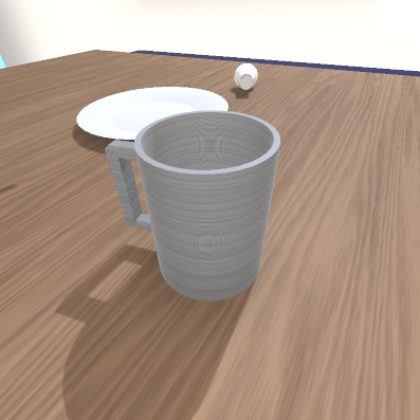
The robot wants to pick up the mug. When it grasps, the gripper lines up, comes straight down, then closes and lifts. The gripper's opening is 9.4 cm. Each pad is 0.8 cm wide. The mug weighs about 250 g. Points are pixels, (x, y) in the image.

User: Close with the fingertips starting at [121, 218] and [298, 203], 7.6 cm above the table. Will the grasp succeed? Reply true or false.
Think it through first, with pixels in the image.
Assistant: Way in: clear.
The fingers overlap it by 2.7 cm from their tips.
They meet a corner or a slope.
That's too steep for friction to hold.
Answer: false
